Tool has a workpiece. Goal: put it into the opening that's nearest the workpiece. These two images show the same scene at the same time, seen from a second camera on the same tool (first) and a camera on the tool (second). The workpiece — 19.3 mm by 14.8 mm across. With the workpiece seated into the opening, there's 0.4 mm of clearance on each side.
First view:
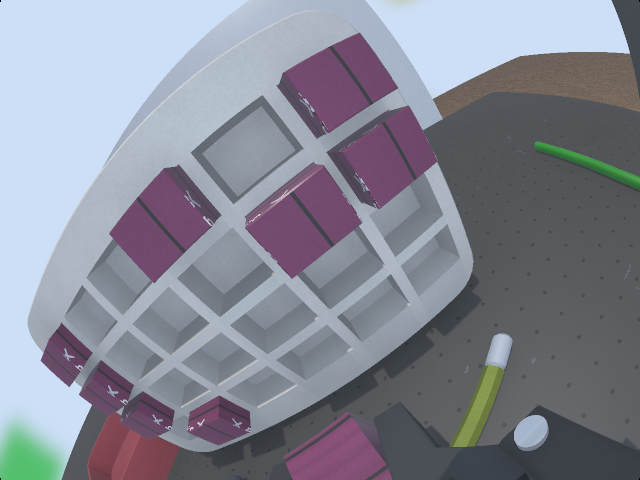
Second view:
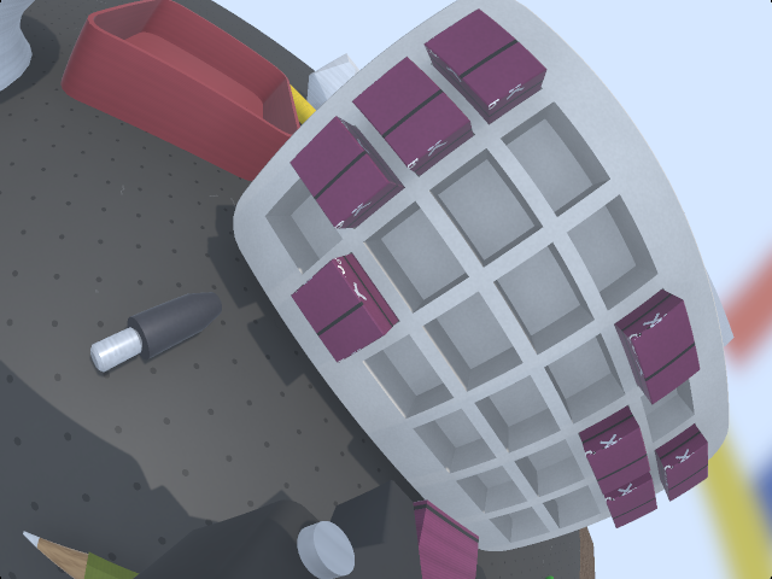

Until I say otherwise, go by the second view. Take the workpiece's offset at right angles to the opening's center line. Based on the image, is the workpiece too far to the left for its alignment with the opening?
Yes
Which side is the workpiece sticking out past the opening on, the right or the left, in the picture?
left
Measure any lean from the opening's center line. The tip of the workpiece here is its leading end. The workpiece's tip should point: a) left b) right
b
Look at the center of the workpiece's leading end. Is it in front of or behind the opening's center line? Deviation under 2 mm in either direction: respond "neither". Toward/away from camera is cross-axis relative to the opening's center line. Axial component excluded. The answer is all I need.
In front
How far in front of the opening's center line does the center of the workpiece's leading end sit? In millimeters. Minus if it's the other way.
+3
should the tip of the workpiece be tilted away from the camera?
yes
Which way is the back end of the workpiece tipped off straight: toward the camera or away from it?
The back end is tipped away from the camera.
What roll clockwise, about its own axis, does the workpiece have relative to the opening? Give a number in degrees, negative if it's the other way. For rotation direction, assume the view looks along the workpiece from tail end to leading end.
+1
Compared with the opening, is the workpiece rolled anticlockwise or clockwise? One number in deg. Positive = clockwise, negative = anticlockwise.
+1
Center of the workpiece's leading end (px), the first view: (332, 441)
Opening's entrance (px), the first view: (315, 355)
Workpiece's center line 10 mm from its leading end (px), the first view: (351, 473)
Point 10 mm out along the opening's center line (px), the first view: (323, 378)
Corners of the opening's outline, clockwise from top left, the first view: (275, 360), (326, 324), (353, 348), (306, 380)
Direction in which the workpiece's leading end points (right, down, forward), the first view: [-0.38, -0.20, 0.90]
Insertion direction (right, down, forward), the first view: [-0.24, -0.31, 0.92]
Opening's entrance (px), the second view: (455, 444)
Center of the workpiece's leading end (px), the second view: (423, 525)
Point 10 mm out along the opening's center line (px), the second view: (449, 469)
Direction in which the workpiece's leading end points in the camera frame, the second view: [0.23, -0.37, 0.90]
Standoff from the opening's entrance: 30 mm
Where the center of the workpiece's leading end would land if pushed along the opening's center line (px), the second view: (449, 435)
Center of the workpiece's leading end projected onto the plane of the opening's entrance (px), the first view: (306, 360)
